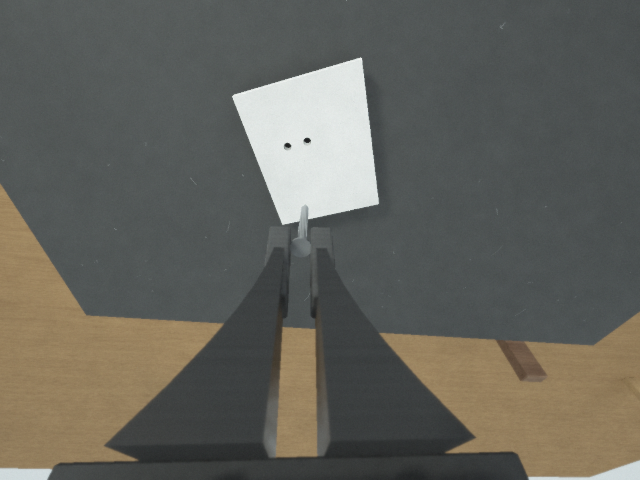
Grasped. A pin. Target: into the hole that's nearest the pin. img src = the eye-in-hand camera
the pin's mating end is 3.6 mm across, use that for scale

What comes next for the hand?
Tilt the pin's tail end 8° away from the camera, pivoting on its tip. Move the pin 3 mm towards the camera. Then push it straight in.
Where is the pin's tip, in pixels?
(305, 204)
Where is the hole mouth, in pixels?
(307, 141)
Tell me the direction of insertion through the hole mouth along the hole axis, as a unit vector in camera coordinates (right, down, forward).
[-0.01, -0.61, 0.79]
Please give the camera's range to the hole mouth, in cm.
21.3 cm
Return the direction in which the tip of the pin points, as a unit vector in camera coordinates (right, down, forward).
[0.01, -0.49, 0.87]
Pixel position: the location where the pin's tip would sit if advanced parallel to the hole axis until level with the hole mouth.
(307, 145)
